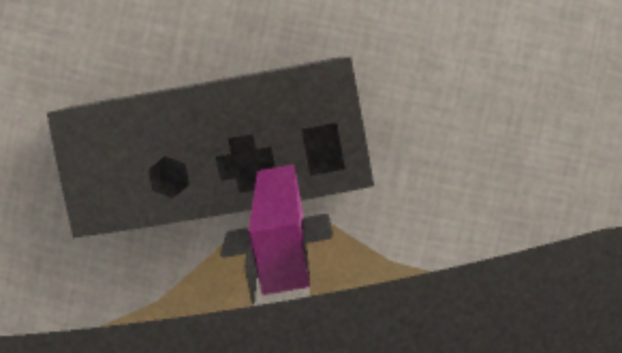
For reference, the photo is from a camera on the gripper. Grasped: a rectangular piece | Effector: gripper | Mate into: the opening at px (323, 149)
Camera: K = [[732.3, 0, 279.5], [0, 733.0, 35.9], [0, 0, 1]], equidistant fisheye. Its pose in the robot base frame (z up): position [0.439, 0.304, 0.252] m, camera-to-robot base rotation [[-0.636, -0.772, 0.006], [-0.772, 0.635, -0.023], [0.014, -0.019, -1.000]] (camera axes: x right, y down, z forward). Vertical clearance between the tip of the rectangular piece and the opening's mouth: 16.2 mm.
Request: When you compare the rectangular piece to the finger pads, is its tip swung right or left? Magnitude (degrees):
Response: 0 degrees

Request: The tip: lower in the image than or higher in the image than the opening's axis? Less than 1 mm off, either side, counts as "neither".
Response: lower

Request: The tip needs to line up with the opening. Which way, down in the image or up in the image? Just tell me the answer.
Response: up

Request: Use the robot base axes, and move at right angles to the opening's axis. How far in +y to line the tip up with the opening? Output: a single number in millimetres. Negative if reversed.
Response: -16.9

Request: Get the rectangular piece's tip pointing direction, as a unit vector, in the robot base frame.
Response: [0.01, -0.02, -1.00]

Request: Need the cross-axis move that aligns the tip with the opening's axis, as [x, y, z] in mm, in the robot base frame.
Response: [-0.9, -16.9, 0.0]

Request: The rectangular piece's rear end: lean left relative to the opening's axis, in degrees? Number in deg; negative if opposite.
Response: 1

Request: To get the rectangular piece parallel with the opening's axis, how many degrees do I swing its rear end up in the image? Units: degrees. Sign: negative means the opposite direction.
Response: 1

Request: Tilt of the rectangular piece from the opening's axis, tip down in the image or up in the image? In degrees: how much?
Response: up, 1 degree

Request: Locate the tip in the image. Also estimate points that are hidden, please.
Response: (280, 191)

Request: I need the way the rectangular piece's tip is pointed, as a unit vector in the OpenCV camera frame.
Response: [0.00, 0.00, 1.00]

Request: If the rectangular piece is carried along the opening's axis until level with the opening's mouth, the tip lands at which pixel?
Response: (279, 181)

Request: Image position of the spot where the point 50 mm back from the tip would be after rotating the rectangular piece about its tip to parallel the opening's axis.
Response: (283, 234)
